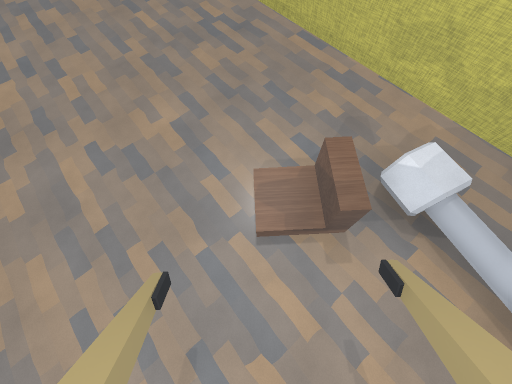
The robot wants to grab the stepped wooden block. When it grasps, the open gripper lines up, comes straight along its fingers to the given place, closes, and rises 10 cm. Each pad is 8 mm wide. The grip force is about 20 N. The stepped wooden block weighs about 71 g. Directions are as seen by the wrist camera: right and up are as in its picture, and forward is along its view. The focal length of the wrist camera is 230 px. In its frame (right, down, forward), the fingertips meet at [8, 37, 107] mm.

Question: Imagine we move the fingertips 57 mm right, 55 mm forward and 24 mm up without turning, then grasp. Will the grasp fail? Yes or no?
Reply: No

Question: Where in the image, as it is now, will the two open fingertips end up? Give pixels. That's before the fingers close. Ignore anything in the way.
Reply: [279, 214] and [418, 206]
